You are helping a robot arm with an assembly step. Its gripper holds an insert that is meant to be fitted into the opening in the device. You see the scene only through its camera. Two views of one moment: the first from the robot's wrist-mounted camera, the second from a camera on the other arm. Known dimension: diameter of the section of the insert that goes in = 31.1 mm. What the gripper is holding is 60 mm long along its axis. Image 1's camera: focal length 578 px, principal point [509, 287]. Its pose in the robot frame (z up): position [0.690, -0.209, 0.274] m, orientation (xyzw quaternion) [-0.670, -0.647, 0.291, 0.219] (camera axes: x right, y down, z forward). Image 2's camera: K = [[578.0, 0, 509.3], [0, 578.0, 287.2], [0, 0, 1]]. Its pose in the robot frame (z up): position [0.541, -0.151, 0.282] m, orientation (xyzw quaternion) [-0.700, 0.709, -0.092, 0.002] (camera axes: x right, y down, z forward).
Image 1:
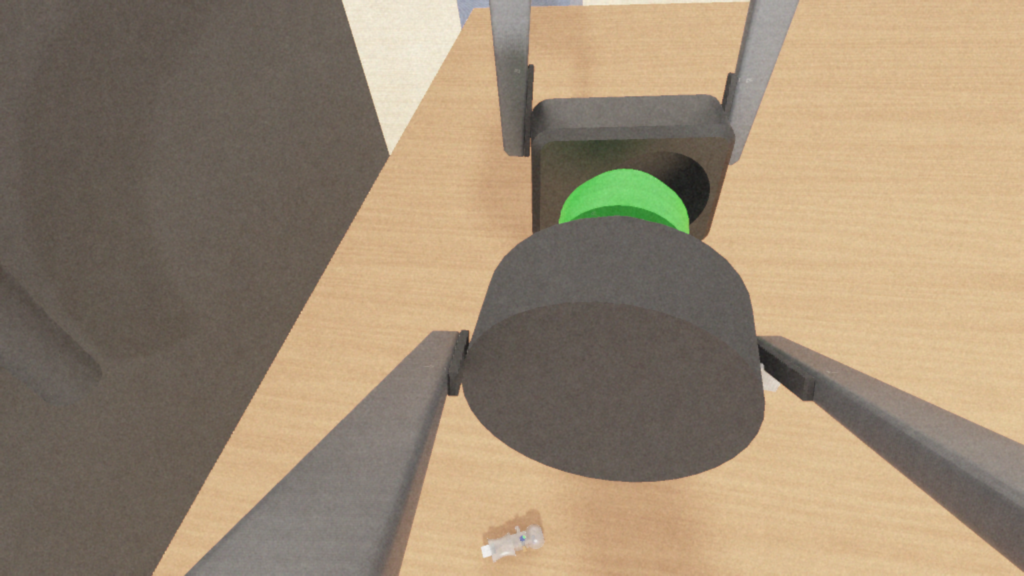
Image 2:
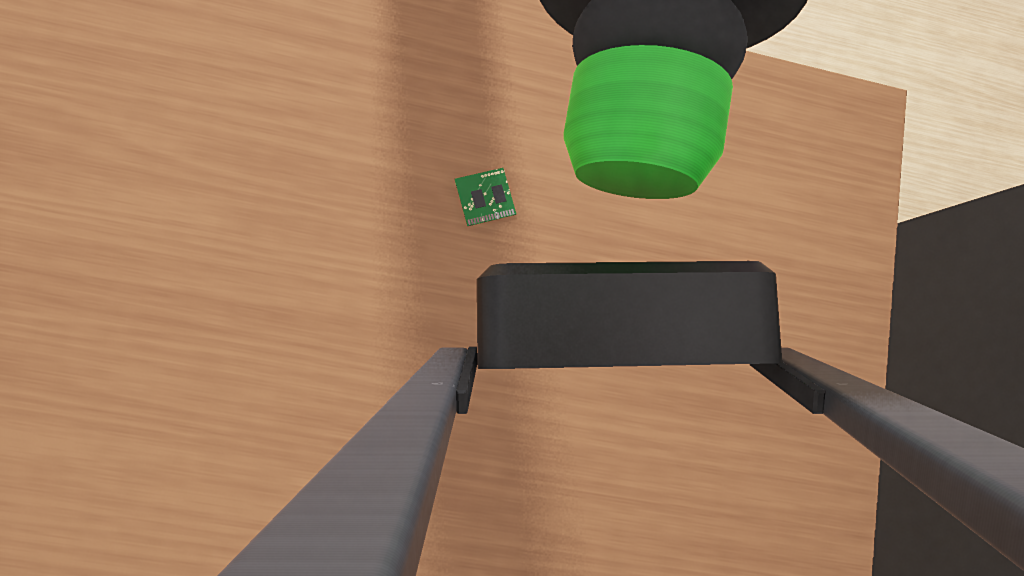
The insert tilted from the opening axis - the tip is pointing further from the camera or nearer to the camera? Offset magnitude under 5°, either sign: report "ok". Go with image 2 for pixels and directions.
ok
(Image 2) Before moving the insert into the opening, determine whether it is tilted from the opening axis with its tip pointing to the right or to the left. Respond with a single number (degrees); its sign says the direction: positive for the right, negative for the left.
-11
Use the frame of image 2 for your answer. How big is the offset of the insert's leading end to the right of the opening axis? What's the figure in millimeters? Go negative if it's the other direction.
13.5
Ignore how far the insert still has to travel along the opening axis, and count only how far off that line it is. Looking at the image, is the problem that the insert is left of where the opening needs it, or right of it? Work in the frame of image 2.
It's right of it.
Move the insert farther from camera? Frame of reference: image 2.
Yes
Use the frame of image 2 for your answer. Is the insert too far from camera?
No
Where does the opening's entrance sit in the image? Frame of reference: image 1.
[652, 199]
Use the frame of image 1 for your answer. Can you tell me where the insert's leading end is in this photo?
[624, 209]
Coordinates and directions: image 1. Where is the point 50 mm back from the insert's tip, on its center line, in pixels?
[608, 361]
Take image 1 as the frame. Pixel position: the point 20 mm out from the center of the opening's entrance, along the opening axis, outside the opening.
[664, 246]
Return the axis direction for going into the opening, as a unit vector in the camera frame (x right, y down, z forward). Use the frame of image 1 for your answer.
[0.01, -0.73, 0.69]
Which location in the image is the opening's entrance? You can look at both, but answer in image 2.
[571, 277]
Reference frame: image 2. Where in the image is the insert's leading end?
[635, 181]
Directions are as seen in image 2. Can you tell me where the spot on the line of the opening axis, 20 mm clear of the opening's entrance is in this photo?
[568, 185]
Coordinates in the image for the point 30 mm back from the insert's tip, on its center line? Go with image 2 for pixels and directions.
[658, 37]
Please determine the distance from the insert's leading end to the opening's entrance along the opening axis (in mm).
17.5 mm
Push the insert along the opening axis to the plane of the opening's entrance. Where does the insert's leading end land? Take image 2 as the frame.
[639, 269]
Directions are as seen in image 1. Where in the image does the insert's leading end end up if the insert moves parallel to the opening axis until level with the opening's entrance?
[616, 169]
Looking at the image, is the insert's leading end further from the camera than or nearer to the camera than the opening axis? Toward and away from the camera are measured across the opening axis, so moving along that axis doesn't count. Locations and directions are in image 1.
Nearer
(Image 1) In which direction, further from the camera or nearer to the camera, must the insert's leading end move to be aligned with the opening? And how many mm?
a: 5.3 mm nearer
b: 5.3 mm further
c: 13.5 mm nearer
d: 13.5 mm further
d
